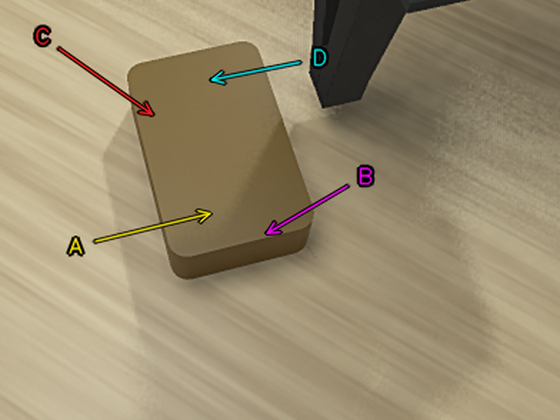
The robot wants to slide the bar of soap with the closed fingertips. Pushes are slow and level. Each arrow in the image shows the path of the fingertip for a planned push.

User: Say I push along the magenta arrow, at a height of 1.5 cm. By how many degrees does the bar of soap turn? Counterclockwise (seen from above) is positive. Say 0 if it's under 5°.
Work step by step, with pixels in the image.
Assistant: The push goes from (347, 186) to (267, 233).
In the image, it goes mostly left.
The center of mass is at (216, 156).
The push's line passes below the center of mass.
Pushing left, below the center of mass, turns it clockwise.
Answer: -25
